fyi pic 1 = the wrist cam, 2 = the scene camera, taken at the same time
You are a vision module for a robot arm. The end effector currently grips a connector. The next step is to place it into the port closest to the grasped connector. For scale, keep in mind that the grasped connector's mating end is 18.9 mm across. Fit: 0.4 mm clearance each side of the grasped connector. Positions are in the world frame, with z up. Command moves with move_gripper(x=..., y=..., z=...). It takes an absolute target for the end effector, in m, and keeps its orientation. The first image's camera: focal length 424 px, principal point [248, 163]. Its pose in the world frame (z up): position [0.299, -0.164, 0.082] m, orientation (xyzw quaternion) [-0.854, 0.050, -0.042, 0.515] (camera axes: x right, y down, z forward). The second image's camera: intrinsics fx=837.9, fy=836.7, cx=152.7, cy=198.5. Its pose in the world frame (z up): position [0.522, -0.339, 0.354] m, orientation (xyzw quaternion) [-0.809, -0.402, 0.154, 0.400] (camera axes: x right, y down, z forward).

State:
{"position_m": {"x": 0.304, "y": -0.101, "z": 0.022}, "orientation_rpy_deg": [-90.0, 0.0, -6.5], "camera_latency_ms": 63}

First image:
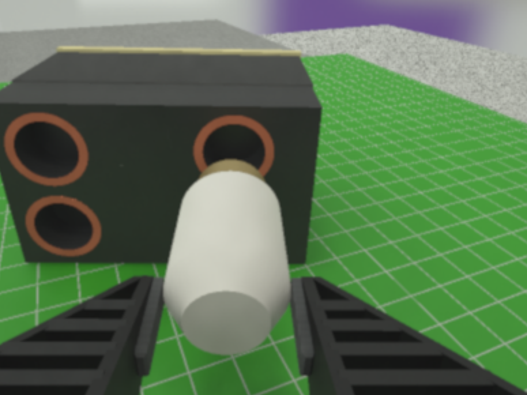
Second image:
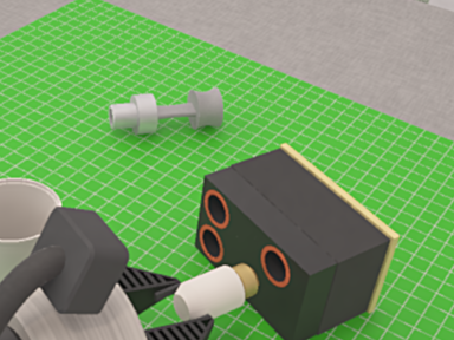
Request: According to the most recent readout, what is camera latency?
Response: 63 ms
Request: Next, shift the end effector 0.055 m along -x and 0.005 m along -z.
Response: move_gripper(x=0.249, y=-0.101, z=0.017)
